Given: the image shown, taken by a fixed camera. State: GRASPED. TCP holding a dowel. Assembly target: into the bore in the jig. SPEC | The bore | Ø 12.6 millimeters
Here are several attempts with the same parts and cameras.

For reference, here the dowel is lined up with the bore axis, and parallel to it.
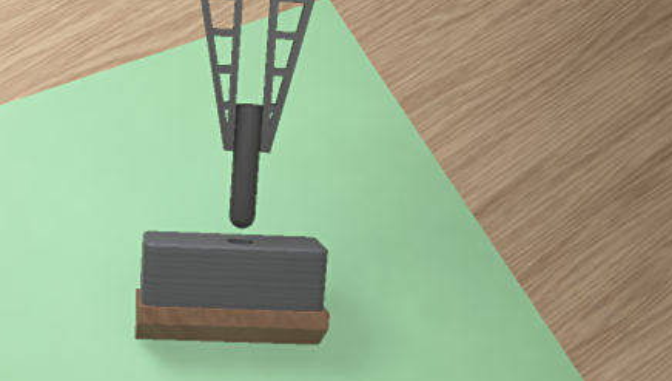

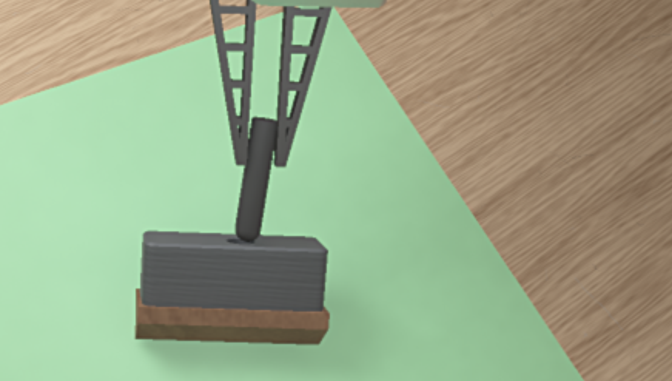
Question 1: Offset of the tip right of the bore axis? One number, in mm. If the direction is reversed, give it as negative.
2.5
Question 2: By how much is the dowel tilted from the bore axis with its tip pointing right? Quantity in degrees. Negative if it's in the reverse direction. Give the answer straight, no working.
-5.0
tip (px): [245, 241]

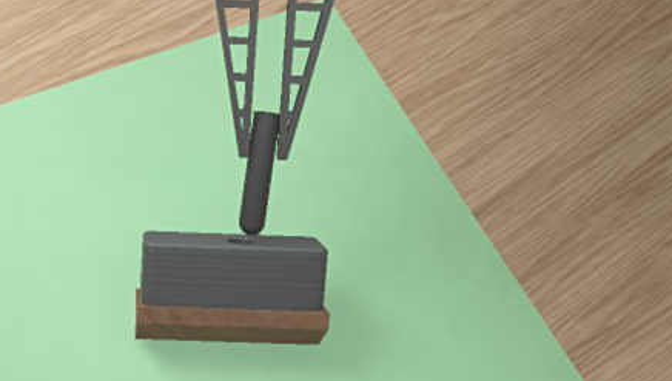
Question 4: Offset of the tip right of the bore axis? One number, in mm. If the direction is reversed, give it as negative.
4.3
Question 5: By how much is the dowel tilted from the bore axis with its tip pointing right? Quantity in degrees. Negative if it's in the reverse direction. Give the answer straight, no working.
-4.0
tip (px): [250, 235]

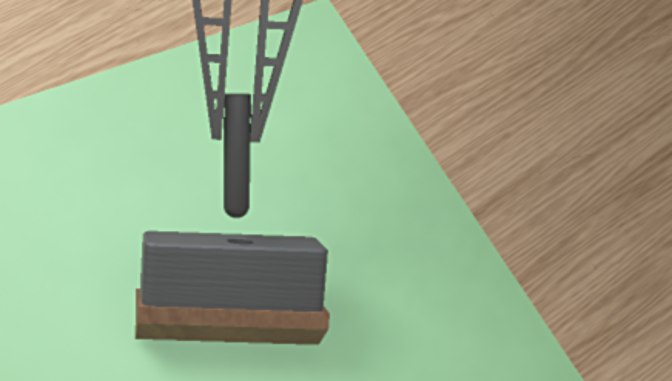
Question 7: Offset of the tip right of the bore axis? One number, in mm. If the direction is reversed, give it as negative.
-2.6
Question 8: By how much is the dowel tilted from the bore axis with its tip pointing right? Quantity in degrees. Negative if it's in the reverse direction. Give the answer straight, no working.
3.1
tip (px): [236, 218]

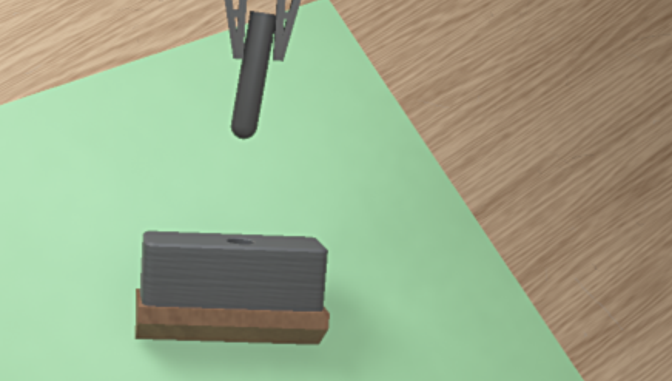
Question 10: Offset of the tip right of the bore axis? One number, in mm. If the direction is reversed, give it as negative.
-2.4
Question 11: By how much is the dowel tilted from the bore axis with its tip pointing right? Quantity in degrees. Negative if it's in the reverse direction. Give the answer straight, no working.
-6.0
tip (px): [241, 138]

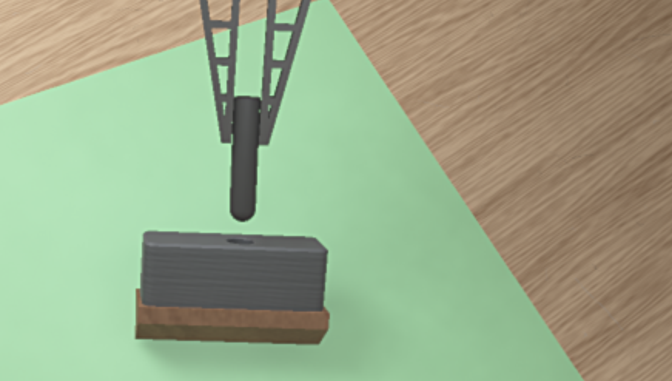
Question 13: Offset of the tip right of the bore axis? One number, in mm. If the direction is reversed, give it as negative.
0.2
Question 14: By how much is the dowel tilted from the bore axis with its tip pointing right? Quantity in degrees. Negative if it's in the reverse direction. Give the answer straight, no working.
1.5
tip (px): [242, 221]

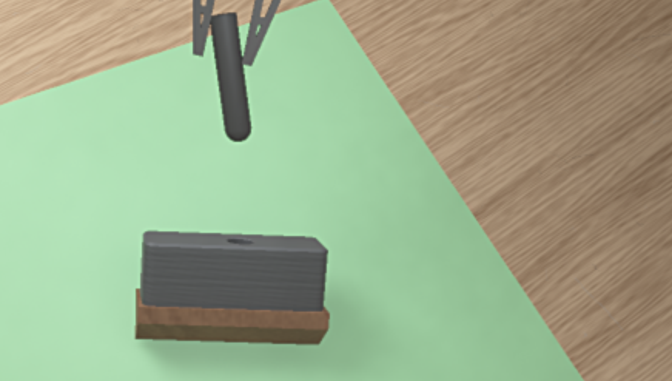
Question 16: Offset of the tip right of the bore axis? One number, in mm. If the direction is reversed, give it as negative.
-3.3
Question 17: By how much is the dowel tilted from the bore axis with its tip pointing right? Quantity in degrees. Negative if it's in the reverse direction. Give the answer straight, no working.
11.1
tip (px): [239, 141]

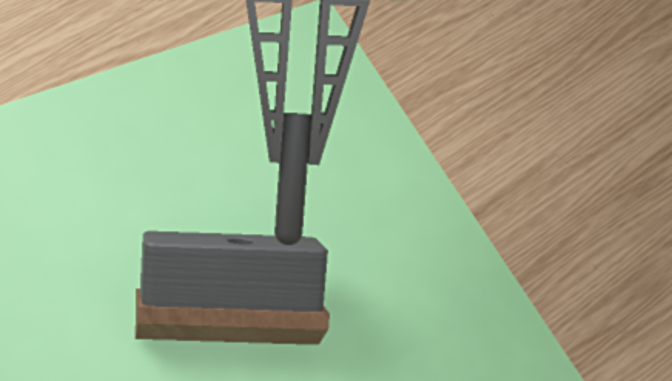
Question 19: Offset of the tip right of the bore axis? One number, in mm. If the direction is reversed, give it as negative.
21.2
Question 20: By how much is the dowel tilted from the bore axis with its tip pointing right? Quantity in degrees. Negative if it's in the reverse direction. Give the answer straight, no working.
0.1
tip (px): [287, 245]
